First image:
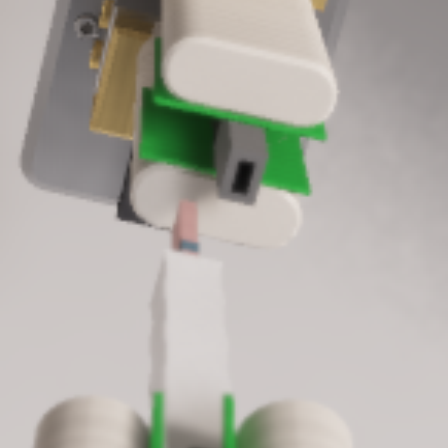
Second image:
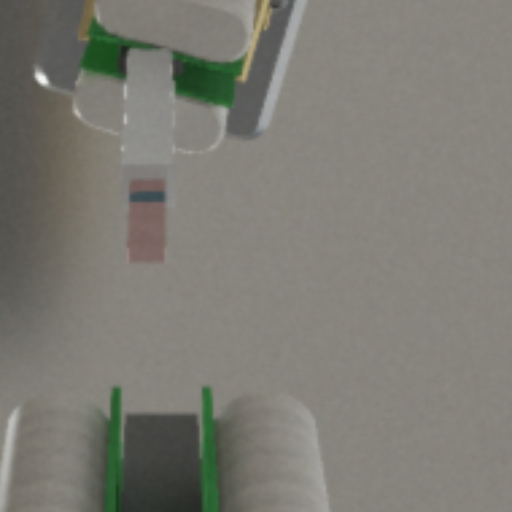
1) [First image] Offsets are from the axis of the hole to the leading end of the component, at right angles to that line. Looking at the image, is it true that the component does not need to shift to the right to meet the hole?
No
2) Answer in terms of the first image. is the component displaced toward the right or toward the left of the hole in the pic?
toward the left
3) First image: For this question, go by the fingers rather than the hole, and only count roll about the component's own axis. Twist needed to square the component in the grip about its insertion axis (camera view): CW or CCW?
CCW
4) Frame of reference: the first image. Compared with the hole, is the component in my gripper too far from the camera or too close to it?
It's too close to the camera.
